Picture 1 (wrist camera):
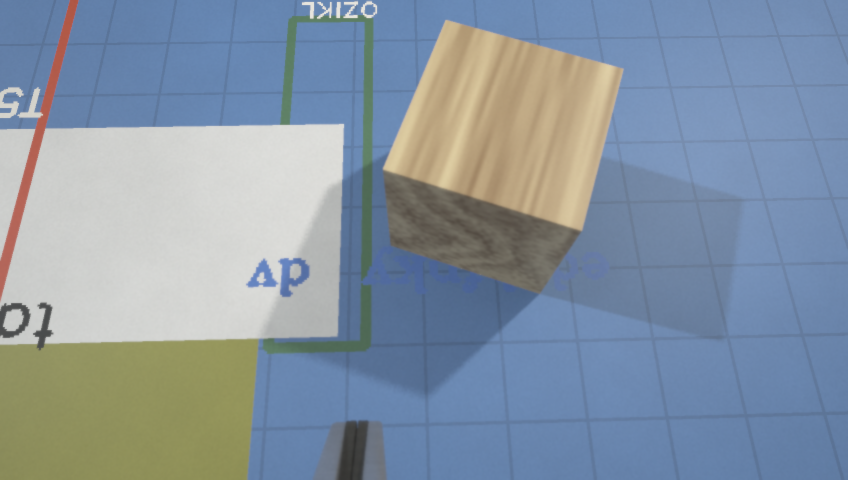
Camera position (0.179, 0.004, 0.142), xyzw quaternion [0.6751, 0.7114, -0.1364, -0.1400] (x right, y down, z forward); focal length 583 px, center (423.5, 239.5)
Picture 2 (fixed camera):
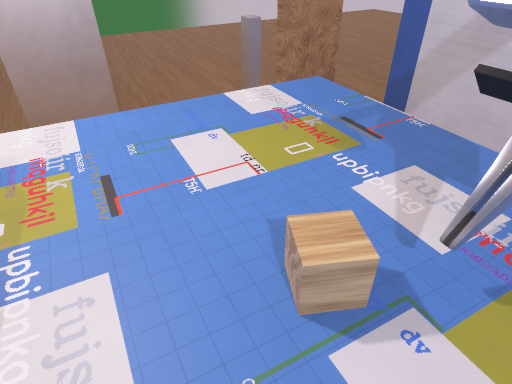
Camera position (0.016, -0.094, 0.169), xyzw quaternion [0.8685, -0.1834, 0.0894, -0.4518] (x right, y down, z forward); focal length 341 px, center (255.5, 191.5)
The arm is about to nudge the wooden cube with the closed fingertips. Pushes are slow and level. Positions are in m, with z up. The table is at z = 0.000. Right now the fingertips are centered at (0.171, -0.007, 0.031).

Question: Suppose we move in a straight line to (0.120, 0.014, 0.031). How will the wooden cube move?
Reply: It slides along with almost no turn.

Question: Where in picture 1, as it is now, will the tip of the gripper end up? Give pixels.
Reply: (479, 187)
